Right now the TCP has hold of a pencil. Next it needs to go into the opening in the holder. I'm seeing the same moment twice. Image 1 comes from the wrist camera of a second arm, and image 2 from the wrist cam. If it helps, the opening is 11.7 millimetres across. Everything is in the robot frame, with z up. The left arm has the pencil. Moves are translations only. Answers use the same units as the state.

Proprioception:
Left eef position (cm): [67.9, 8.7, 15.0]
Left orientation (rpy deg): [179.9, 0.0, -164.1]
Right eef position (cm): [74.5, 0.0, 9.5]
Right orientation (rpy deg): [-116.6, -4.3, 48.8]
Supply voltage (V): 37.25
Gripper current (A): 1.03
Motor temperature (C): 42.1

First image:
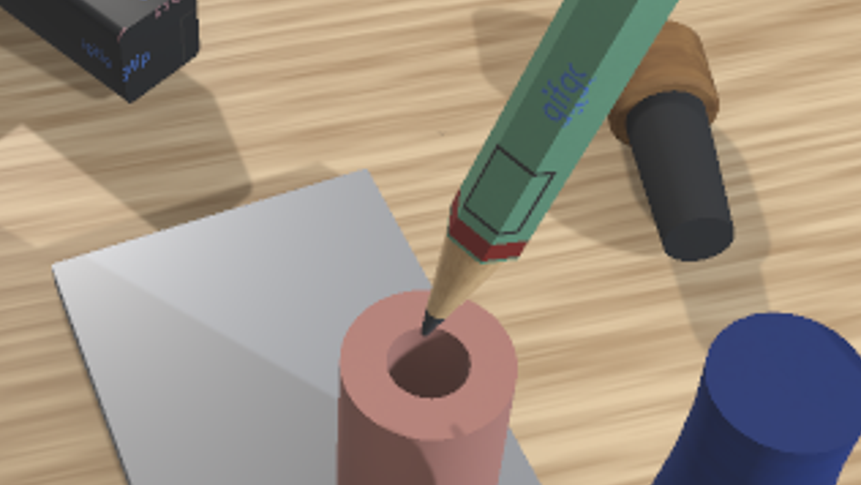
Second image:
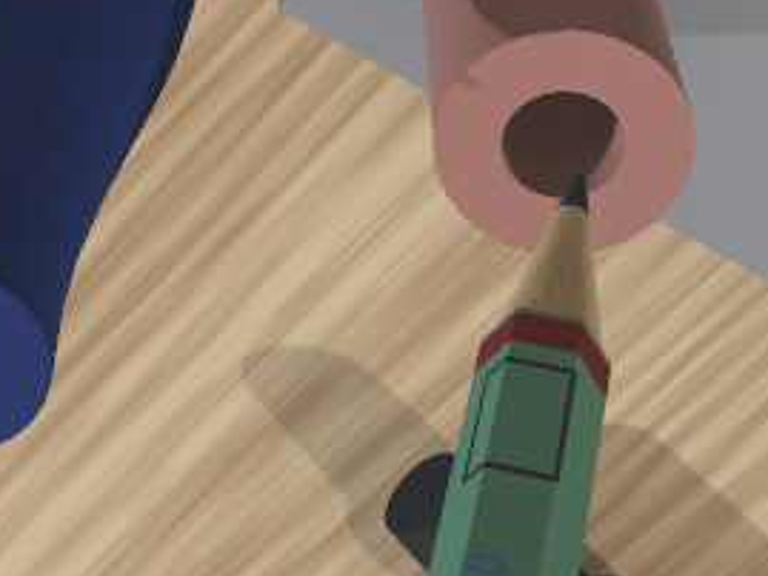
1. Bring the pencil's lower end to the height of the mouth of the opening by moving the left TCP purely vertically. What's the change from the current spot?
[0.0, 0.0, -0.7]
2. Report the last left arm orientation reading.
[179.9, 0.0, -164.1]
